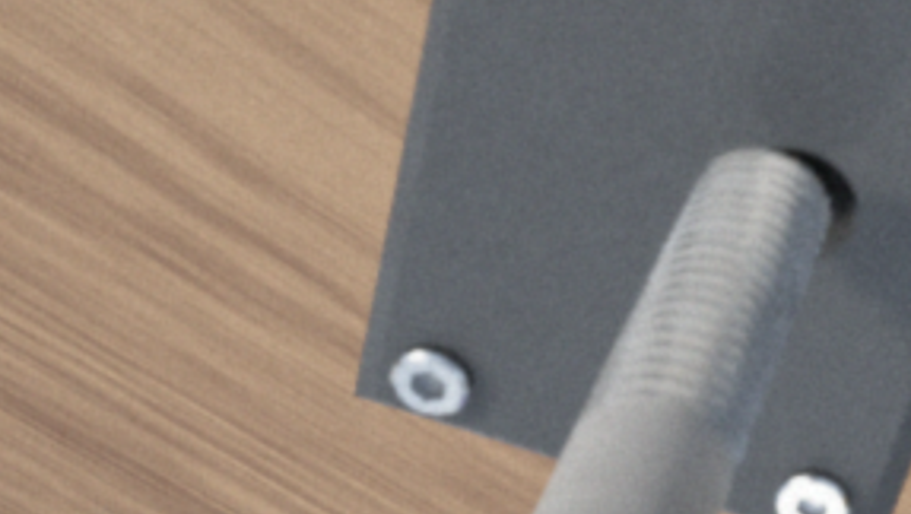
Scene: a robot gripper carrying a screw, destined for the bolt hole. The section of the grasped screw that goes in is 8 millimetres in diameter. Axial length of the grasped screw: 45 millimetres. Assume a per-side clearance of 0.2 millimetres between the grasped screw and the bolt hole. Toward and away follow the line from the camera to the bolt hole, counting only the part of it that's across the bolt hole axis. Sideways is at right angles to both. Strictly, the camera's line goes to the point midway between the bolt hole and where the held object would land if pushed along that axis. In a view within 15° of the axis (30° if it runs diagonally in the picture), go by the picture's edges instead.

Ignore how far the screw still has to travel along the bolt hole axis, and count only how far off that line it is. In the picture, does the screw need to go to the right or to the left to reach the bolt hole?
It needs to go to the right.

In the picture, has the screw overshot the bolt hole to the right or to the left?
It has overshot to the left.

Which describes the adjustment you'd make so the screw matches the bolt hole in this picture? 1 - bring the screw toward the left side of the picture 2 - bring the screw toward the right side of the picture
2

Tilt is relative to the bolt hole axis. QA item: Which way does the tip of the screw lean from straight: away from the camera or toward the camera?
The tip leans 5° toward the camera.

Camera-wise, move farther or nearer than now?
Farther

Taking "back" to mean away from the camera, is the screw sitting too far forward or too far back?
too far forward

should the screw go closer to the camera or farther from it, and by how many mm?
farther from the camera, 2.7 mm

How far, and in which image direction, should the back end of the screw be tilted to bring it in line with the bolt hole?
3° to the left

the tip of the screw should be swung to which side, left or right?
right
